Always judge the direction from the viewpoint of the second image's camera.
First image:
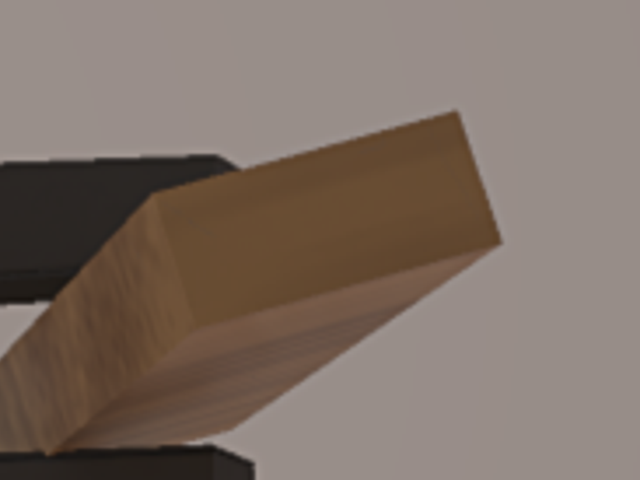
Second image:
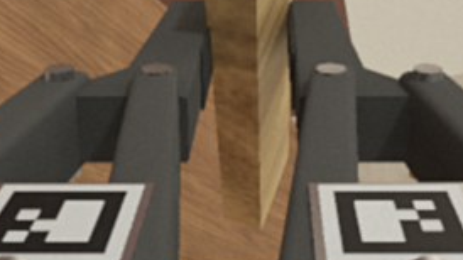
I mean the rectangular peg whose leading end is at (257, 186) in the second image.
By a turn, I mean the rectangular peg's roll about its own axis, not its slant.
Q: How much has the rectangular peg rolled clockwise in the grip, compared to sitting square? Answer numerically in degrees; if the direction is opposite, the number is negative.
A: 18.3
